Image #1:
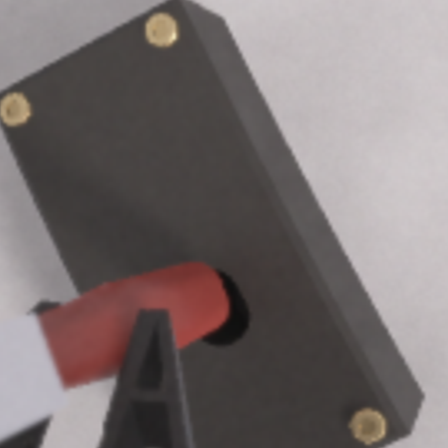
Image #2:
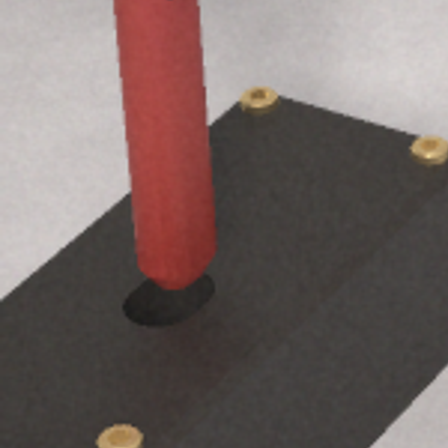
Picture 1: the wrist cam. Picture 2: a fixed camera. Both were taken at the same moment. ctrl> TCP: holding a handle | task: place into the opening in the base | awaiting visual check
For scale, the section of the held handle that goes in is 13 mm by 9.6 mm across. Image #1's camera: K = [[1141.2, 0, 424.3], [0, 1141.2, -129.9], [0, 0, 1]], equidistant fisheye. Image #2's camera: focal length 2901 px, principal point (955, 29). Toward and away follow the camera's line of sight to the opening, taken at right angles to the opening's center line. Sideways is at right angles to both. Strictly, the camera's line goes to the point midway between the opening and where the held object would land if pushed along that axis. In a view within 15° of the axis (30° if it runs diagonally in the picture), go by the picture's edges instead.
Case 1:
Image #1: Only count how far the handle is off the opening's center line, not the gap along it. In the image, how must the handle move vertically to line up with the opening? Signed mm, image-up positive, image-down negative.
-3.0 mm
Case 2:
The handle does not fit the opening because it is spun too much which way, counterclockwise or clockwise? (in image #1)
clockwise
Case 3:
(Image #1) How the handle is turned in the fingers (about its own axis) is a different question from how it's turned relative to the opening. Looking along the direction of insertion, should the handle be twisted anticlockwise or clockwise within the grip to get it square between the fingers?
clockwise
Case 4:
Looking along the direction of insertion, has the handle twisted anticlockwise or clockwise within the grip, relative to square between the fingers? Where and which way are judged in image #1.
anticlockwise
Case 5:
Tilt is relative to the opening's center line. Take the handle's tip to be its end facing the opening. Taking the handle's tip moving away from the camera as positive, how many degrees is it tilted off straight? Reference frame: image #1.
3°
